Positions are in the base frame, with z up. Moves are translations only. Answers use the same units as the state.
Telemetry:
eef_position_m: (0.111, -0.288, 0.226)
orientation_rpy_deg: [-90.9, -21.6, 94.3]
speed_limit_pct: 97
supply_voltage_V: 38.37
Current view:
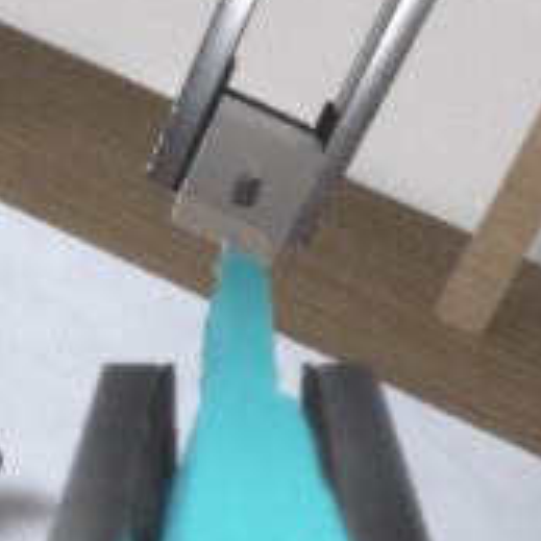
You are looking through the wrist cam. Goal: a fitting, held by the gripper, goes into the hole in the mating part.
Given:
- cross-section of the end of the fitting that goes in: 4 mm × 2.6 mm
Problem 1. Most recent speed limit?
97%
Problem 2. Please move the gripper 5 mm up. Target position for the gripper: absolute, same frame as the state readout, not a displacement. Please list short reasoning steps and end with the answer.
Now at (0.111, -0.288, 0.226)
Move by (0.000, 0.000, 0.005)
x: 0.111 + 0.000 = 0.111
y: -0.288 + 0.000 = -0.288
z: 0.226 + 0.005 = 0.231
Final answer: (0.111, -0.288, 0.231)
